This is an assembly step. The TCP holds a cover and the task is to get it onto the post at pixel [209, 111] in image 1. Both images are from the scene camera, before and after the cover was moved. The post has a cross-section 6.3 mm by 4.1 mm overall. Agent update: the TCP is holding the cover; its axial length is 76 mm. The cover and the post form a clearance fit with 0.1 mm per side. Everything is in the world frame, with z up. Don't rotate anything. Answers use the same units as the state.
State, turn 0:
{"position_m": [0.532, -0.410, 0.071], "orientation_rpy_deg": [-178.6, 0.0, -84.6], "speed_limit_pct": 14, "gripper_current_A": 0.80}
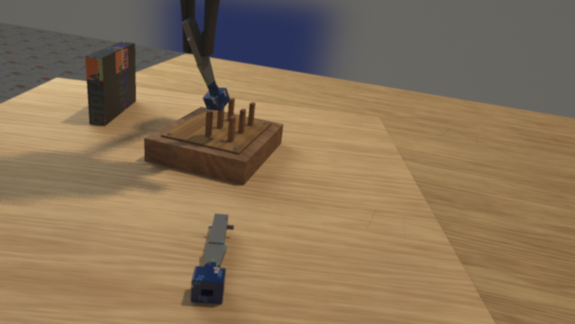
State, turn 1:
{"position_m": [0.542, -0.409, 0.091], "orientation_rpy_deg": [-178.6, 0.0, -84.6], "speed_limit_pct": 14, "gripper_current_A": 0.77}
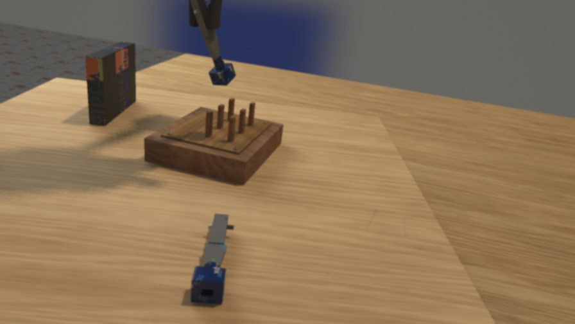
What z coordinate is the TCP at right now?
0.091 m
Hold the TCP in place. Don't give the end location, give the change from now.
[0.000, 0.000, 0.000]
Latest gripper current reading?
0.77 A
